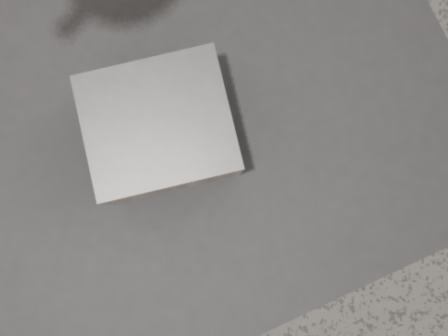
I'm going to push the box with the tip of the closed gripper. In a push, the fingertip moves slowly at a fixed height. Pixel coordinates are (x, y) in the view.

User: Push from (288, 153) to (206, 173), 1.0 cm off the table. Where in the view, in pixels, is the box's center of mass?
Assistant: (160, 129)

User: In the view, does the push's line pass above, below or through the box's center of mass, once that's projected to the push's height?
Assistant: Below it

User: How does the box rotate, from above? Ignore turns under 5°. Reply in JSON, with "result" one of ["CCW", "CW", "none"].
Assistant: {"result": "CW"}
